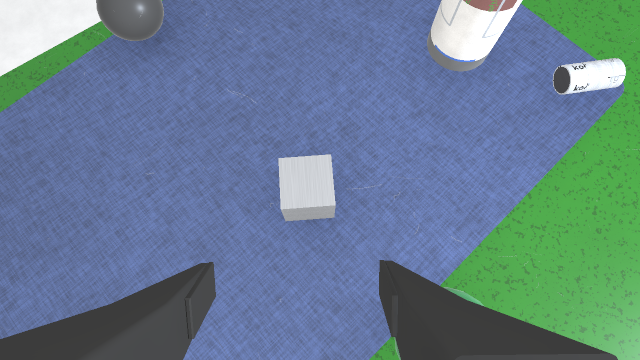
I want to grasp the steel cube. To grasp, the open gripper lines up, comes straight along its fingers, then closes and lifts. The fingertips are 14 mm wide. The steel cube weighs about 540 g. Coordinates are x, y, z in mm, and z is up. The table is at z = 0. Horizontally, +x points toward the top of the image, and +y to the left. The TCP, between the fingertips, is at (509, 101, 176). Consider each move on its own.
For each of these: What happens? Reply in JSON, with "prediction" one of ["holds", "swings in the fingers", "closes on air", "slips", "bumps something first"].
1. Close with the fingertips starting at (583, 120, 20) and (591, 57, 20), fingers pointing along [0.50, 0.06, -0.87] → {"prediction": "bumps something first"}
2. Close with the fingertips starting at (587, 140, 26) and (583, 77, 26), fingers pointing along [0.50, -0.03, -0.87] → {"prediction": "holds"}
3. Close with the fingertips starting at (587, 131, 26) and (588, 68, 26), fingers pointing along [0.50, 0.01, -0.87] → {"prediction": "holds"}
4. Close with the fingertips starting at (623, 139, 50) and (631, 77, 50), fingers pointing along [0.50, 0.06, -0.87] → {"prediction": "closes on air"}
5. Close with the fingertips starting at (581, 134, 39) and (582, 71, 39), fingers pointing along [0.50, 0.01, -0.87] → {"prediction": "holds"}
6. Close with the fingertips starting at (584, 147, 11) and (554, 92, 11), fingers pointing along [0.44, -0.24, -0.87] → {"prediction": "slips"}
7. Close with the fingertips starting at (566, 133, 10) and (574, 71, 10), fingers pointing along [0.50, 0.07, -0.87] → {"prediction": "holds"}
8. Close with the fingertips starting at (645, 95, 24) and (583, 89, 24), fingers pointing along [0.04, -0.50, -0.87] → {"prediction": "bumps something first"}
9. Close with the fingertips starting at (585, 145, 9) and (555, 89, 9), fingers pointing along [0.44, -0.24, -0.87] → {"prediction": "slips"}
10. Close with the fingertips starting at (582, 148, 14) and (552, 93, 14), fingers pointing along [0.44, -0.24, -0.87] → {"prediction": "slips"}
